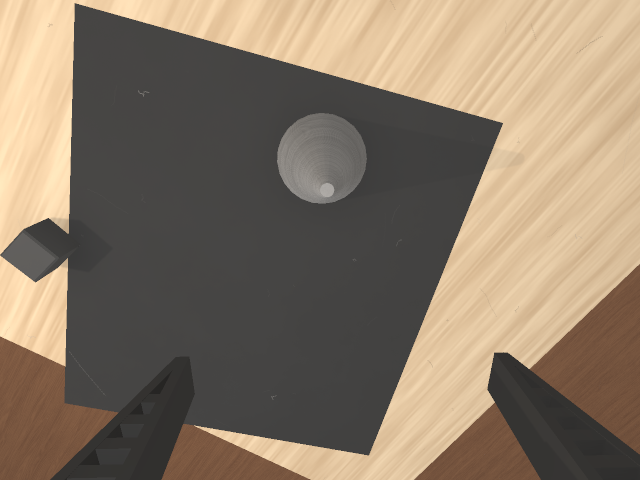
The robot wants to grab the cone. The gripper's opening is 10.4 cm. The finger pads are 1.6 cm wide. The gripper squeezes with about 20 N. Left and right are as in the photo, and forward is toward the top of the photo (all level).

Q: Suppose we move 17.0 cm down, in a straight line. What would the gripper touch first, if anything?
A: Nothing

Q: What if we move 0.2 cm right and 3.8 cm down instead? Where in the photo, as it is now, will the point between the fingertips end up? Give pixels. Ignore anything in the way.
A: (341, 315)

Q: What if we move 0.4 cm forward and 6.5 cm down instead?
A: (332, 279)

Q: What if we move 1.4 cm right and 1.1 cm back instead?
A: (380, 398)

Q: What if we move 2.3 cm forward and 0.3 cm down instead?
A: (342, 310)
